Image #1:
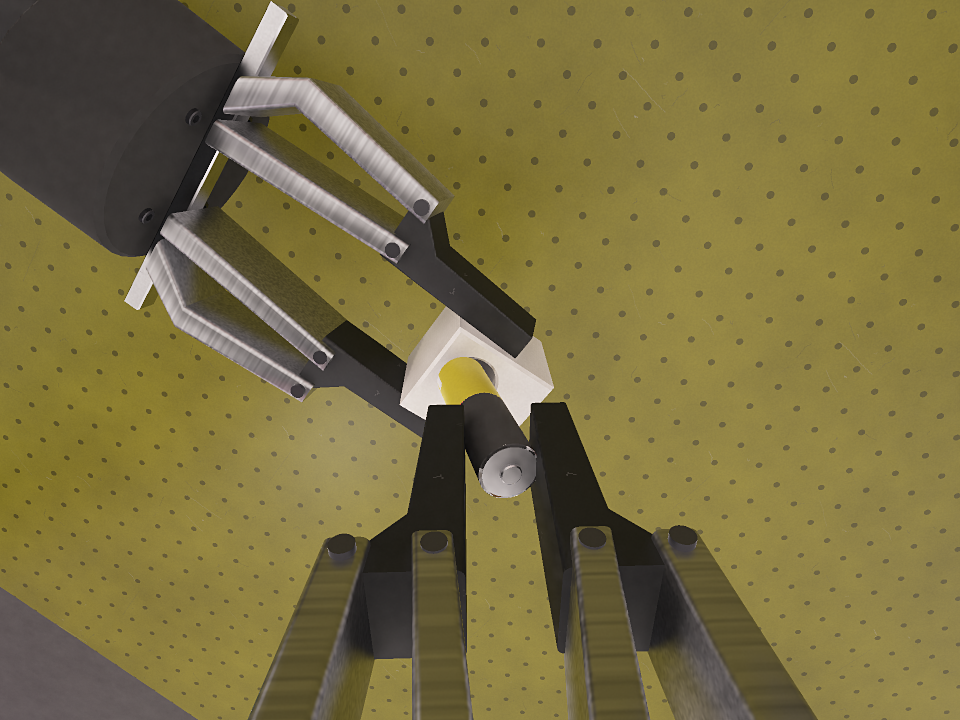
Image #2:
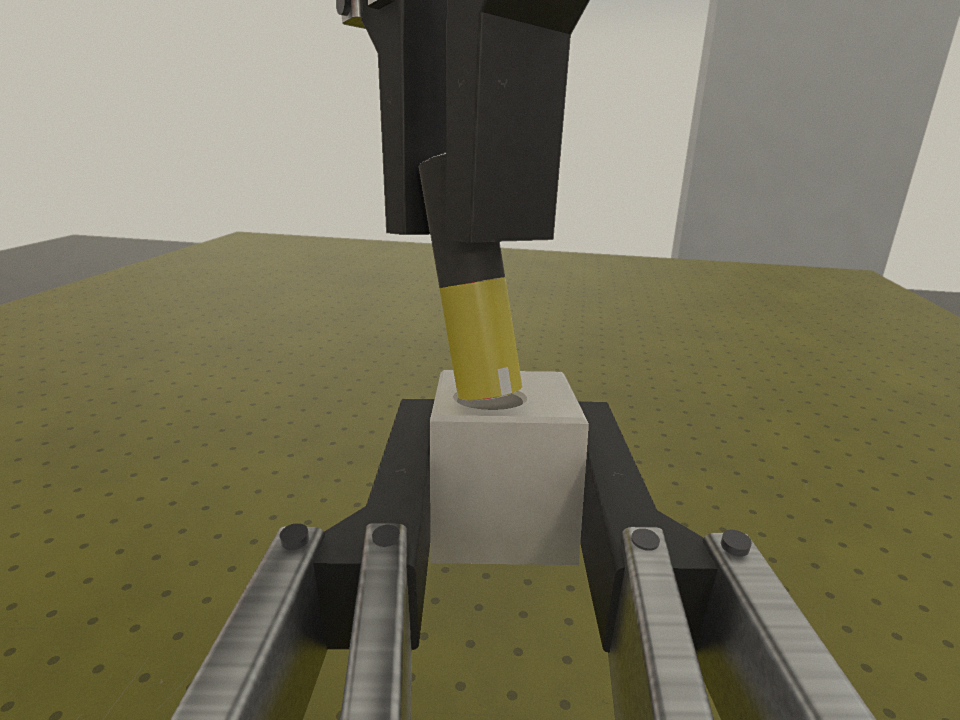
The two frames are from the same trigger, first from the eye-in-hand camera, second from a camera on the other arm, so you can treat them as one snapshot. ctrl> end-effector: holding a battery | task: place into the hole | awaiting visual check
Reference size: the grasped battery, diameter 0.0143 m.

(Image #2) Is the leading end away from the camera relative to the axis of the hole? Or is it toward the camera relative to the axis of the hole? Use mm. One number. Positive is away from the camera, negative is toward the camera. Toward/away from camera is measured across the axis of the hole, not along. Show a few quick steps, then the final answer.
Image #2: leading end at (490, 393), hole at (490, 397)
Image #1: leading end at (460, 378), hole at (471, 381)
Let g be the gap along the axis, d the offset away from image #2's camera, and s the offset to the right in image #2
s ≈ 0.0 mm
In image #2 it looks 0.8 mm out along the axis: 0.95 g + 0.32 d = 0.8
In image #1 it looks -3.0 mm across the axis (right is positive): 0.78 d - 0.62 s = -3.0
Solving: g = 2.1 mm, d = -3.8 mm
=> -3.8
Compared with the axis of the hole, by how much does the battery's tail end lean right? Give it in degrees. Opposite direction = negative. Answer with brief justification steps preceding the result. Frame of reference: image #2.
Leading end at (490, 393)
30 mm back along its center line: (467, 255)
If it were straight, that would be at (493, 254)
The difference has a component of 26.1 px left
At about 4.79 px/mm, that's 26.1 / 4.79 = 5.4 mm
Its tail end leans asin(5.4 / 30) = 10° that way, so its leading end points right
=> -10
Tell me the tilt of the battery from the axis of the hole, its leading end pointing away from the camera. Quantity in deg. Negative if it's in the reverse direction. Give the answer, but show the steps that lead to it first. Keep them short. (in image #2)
If it were straight, the battery would be seen about 72° from end-on
It's seen about 80° from end-on
Its tail end leans 80 - 72 = 8° away from the camera, so its leading end points toward the camera
=> -8
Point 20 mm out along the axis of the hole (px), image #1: (472, 417)
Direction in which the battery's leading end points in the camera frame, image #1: [-0.25, -0.39, 0.89]
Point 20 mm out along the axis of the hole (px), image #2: (492, 309)
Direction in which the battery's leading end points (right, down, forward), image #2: [0.16, 0.98, 0.12]
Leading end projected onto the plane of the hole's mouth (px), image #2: (490, 402)
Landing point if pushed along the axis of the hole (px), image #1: (460, 375)
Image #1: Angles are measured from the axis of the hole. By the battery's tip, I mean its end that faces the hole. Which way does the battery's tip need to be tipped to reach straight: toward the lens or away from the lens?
Toward the lens, by 3°.
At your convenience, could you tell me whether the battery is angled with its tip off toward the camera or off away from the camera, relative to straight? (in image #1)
Away
